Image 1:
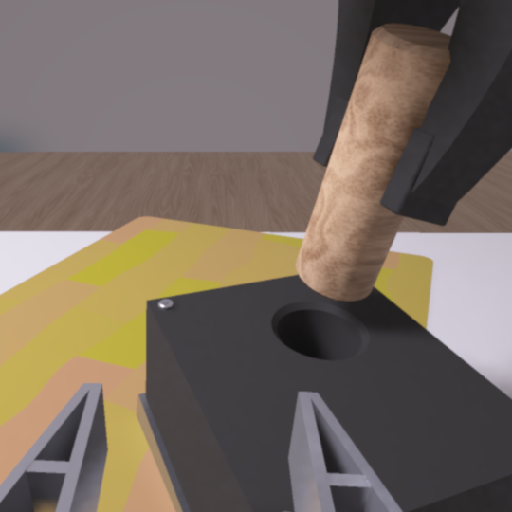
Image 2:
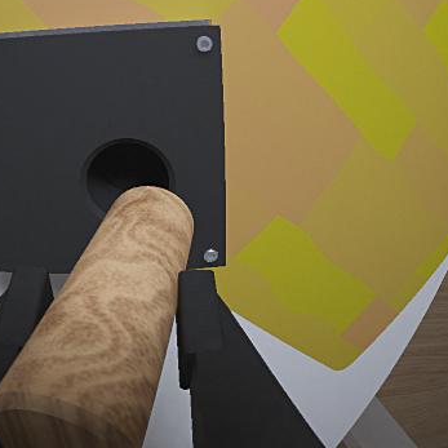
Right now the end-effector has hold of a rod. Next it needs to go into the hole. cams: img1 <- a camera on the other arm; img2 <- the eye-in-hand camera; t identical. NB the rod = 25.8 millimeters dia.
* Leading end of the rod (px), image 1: x=332, y=278
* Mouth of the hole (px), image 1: x=319, y=328
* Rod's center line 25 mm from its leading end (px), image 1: x=355, y=217
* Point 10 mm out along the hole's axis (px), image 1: x=323, y=302
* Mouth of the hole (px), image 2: x=127, y=184
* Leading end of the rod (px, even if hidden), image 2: x=152, y=221
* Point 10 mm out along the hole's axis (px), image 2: x=125, y=195
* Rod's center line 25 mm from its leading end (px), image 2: x=133, y=266
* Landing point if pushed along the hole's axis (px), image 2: x=151, y=204
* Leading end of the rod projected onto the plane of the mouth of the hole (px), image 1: x=327, y=311
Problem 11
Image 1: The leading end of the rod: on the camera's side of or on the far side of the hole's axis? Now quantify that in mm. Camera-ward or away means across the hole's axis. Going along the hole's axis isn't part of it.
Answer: 11 mm to the far side
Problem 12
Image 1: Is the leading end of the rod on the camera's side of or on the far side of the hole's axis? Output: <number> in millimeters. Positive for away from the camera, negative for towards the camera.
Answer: +11
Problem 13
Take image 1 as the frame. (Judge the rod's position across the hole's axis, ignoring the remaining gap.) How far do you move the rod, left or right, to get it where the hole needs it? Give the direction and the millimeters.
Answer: 2 mm left
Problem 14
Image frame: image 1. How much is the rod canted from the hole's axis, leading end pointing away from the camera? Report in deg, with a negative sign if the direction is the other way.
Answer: +7
